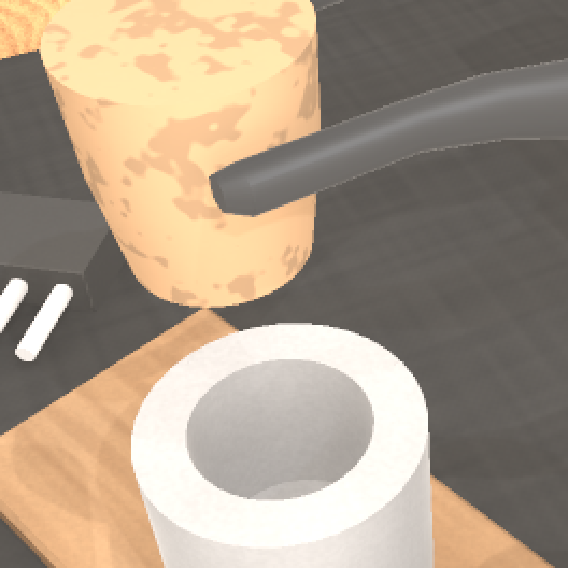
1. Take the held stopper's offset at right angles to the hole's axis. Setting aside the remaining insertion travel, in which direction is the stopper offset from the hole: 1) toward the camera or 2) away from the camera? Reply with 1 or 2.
1
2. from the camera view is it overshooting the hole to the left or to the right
to the left
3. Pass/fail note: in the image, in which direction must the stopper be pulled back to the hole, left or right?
Right
